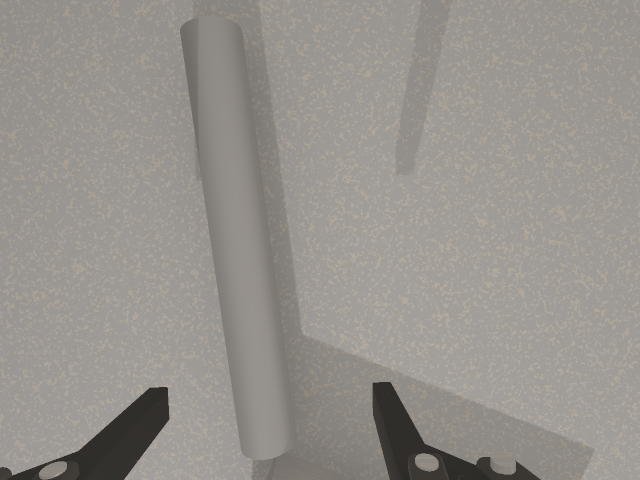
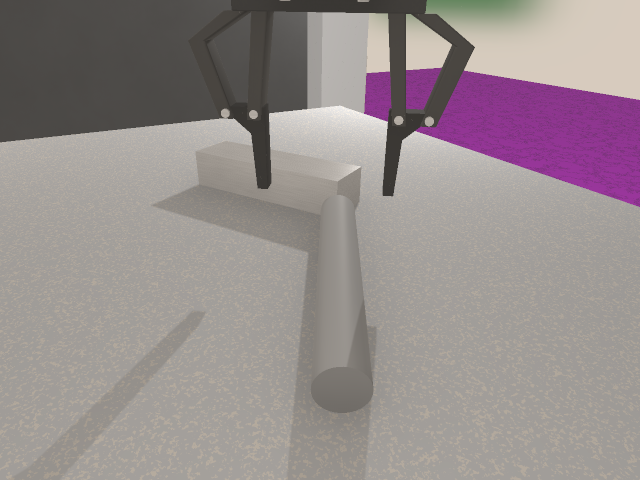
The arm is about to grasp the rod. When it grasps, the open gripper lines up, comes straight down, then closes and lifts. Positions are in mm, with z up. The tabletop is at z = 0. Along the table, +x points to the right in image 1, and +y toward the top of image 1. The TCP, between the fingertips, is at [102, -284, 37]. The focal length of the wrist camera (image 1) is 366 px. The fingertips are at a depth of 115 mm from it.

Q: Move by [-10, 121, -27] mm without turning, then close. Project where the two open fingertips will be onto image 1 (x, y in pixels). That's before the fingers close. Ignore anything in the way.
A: [163, 44] and [338, 39]

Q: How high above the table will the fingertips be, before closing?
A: 10 mm

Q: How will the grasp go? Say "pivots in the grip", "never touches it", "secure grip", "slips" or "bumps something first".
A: secure grip

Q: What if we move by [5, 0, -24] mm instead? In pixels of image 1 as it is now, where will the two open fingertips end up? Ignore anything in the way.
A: [207, 371] and [376, 367]
